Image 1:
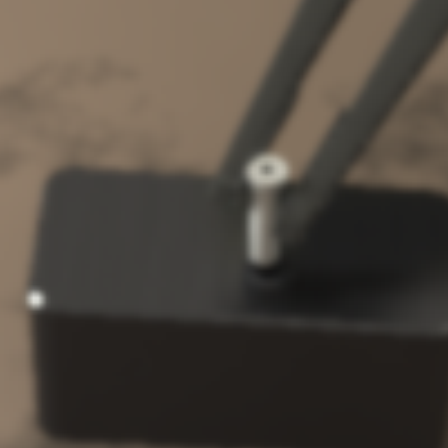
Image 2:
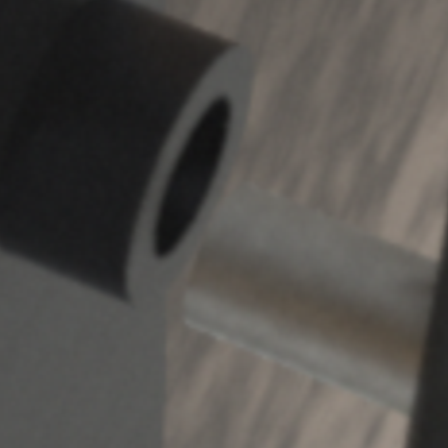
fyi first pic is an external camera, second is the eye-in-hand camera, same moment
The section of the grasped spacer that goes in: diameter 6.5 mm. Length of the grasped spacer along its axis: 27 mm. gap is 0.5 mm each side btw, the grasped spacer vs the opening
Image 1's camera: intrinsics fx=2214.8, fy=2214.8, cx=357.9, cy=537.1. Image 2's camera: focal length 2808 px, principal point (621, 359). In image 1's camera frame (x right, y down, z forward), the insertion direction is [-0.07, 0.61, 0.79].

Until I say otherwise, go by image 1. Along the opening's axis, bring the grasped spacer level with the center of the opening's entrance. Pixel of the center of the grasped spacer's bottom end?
(263, 261)
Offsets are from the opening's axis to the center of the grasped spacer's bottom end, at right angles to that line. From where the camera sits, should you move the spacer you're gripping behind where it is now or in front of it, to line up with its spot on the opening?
In front
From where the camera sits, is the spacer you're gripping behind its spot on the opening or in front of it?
Behind
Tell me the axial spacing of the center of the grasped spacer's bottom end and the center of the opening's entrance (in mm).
2.3
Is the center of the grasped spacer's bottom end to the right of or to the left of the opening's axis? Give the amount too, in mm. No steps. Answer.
1.1 mm left
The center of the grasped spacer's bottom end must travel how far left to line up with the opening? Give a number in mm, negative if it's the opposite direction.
-1.1
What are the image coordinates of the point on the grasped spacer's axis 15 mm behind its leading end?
(266, 208)
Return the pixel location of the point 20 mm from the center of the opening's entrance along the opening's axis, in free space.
(270, 207)
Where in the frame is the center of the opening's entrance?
(267, 268)
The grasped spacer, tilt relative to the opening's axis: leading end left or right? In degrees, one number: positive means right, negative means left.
0
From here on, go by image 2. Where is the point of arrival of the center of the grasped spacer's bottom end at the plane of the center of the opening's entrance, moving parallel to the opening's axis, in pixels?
(167, 232)
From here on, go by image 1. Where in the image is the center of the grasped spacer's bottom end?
(263, 254)
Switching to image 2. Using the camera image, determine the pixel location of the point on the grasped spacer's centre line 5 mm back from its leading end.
(325, 298)
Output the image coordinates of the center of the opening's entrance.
(192, 177)
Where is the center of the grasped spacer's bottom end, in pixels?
(217, 253)
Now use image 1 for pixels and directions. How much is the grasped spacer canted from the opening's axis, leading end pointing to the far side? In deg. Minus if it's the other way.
0
